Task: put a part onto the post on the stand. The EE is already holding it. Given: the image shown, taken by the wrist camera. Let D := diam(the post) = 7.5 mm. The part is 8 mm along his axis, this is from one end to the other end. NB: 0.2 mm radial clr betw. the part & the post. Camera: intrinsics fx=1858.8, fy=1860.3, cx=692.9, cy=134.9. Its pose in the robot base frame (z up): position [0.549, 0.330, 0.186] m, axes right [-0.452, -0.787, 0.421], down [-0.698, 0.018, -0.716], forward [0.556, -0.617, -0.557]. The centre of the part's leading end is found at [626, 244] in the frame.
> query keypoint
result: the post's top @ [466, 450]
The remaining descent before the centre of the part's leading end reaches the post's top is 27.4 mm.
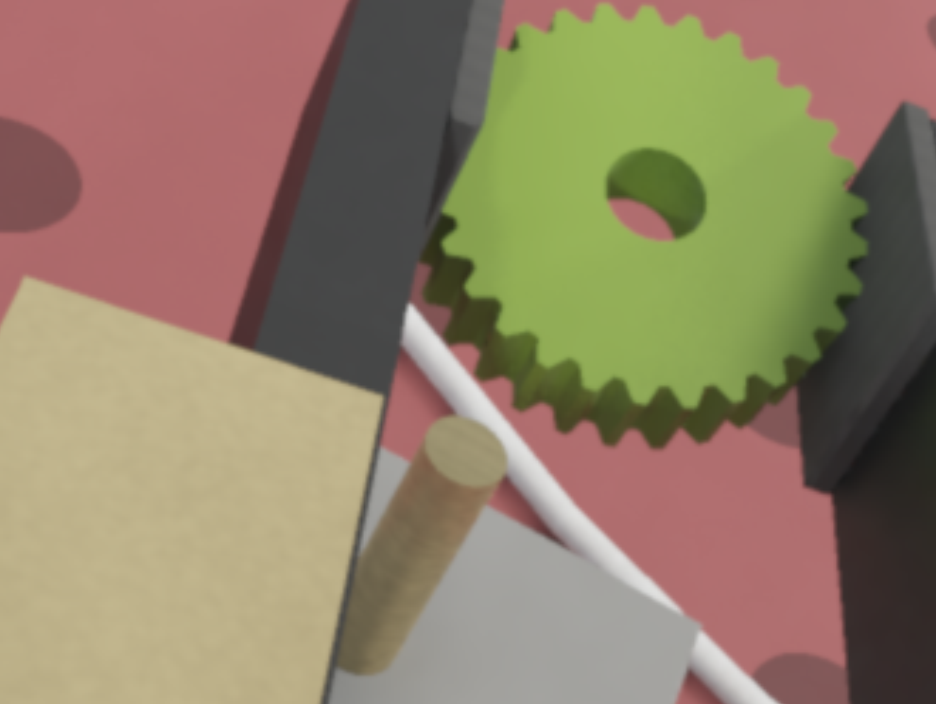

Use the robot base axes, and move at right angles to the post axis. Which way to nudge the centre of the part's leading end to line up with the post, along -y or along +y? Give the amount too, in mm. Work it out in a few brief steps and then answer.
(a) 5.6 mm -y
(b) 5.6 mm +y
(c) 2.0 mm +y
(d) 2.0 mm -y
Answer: Move right ≈ -2.8 mm, along [-0.73, -0.68, 0.00]
Move farther from the camera ≈ -0.2 mm, along [0.68, -0.73, 0.00]
y: -2.8 × -0.68 + -0.2 × -0.73 = 2.0 mm
So: c
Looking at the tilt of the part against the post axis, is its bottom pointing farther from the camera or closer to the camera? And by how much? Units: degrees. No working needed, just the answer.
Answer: 20 degrees farther
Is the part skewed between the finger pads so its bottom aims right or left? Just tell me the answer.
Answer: Right
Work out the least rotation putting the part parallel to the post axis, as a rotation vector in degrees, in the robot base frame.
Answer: [15, 14, 0]
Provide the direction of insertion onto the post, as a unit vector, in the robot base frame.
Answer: [0.00, 0.00, -1.00]
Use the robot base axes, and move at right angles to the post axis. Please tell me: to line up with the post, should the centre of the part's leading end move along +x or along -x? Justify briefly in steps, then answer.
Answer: Move right ≈ -2.8 mm, along [-0.73, -0.68, 0.00]
Move farther from the camera ≈ -0.2 mm, along [0.68, -0.73, 0.00]
x: -2.8 × -0.73 + -0.2 × 0.68 = 1.9 mm
So: +x
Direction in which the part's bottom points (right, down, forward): [-0.30, 0.51, 0.81]
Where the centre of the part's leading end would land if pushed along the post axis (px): [496, 466]
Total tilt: 20 degrees
